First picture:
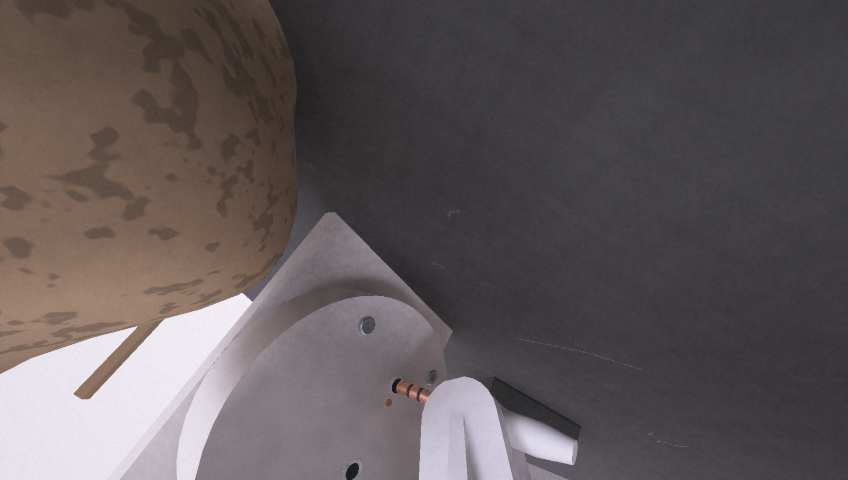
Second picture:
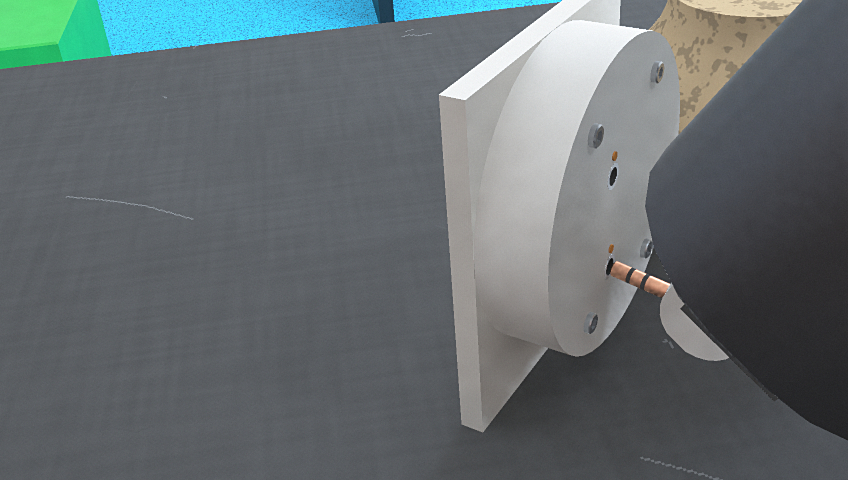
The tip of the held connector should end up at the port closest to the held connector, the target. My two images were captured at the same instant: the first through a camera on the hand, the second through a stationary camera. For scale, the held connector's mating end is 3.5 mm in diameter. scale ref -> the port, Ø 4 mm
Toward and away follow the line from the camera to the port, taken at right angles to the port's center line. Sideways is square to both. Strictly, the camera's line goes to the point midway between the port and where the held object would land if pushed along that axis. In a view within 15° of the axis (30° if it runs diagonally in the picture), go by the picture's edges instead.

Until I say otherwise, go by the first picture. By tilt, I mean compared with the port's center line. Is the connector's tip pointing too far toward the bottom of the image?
Yes
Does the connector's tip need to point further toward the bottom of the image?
No
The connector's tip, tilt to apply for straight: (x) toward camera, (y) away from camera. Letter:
y
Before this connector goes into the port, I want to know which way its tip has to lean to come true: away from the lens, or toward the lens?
Away from the lens
